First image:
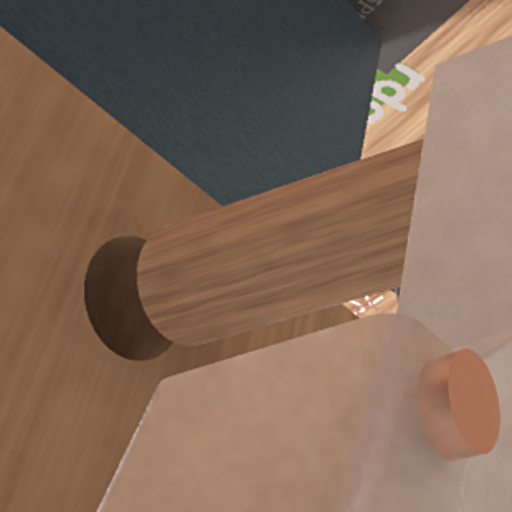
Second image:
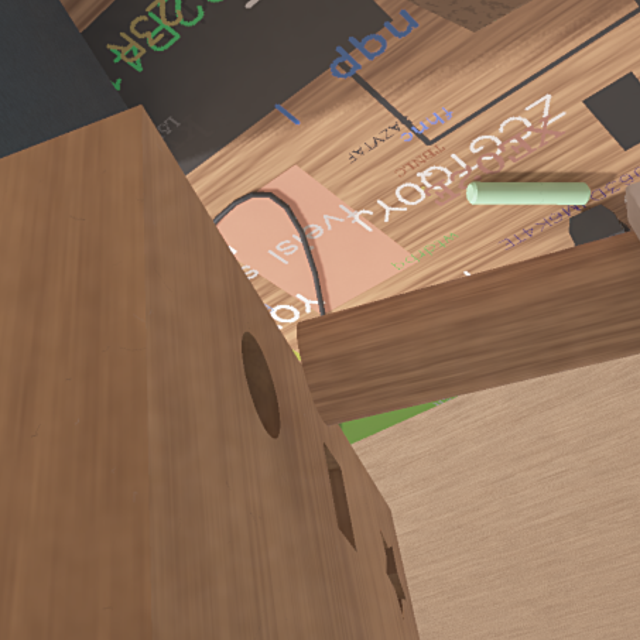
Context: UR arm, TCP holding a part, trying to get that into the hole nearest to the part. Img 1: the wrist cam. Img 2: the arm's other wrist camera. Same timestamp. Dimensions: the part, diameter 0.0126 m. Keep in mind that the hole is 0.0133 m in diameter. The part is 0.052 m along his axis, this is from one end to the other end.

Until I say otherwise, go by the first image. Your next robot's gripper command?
It's lined up and straight, so slide it straight in.
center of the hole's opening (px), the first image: x=136, y=297
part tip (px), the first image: x=185, y=284
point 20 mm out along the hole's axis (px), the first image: x=291, y=247
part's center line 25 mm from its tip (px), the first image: x=391, y=219
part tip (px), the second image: x=314, y=373
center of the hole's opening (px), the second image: x=261, y=384
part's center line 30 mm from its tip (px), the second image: x=579, y=305
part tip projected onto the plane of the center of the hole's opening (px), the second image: x=261, y=386
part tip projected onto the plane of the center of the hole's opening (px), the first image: x=135, y=299
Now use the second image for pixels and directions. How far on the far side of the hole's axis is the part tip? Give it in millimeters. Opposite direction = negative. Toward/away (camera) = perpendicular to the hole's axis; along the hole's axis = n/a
-0.2
